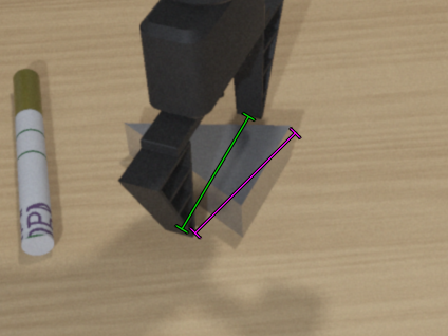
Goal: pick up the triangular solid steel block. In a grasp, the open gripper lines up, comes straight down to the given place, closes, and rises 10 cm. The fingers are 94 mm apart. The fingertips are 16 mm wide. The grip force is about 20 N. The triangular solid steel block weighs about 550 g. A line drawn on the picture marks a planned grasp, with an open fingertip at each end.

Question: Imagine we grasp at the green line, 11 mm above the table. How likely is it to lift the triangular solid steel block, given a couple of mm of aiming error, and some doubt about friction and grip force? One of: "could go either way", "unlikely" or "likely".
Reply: likely
